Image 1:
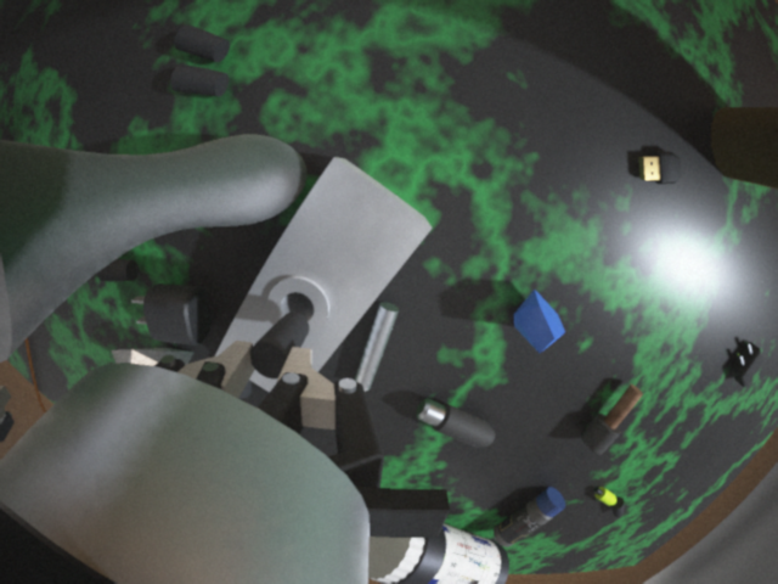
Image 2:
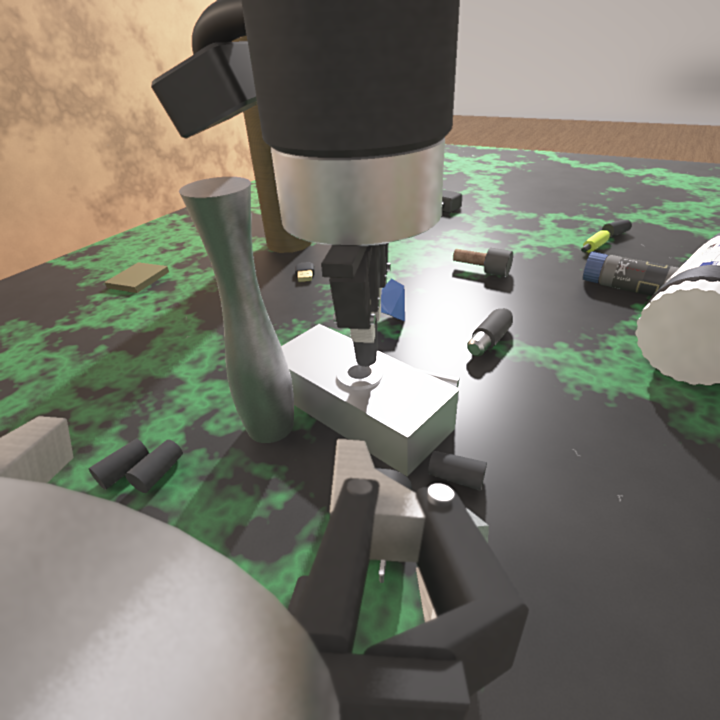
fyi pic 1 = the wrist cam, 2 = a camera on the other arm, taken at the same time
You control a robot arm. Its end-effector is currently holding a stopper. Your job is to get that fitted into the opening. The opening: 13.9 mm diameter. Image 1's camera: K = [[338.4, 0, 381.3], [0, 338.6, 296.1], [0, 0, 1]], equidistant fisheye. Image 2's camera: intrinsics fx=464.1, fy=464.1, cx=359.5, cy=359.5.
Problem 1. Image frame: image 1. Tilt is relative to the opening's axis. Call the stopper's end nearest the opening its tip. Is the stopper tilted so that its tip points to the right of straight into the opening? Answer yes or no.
yes
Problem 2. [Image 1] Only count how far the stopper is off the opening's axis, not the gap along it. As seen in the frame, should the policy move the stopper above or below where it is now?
Above
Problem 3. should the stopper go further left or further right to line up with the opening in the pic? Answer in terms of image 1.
further left
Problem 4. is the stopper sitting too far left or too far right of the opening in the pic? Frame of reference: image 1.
too far right
